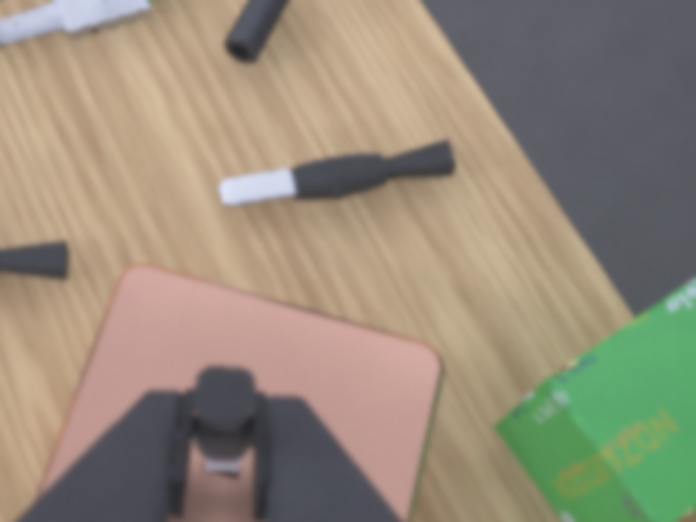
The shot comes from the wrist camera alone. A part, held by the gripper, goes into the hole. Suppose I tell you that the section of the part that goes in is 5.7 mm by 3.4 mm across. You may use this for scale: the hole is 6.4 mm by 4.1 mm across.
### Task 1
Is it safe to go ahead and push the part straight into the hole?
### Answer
No. Turn the part 14 degrees clockwise, as seen from its top. Then slide it straight in.
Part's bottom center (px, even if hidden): (222, 461)
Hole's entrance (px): (222, 461)
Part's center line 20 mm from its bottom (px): (223, 437)
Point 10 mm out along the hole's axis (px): (222, 448)
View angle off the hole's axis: 11 degrees
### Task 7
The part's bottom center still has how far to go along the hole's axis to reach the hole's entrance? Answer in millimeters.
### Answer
Hard to tell from nearly end-on: about 0 to 9 mm. A side view would settle it.
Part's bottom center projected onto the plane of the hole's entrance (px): (222, 462)
